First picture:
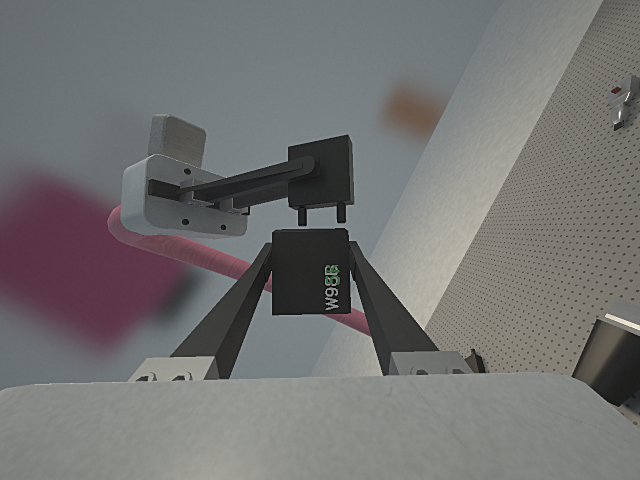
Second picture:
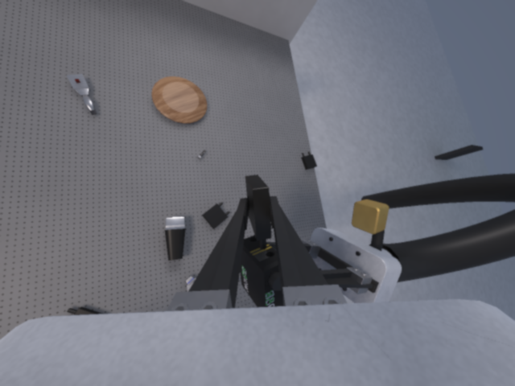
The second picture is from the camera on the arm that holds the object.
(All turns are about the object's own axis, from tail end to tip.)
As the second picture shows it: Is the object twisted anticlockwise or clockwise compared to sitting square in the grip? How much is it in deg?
Anticlockwise, 11.4°
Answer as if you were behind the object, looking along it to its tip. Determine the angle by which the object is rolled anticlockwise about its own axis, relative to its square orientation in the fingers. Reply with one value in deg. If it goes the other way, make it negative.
+11.4
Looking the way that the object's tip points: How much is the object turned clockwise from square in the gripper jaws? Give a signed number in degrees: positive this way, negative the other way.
-11.4
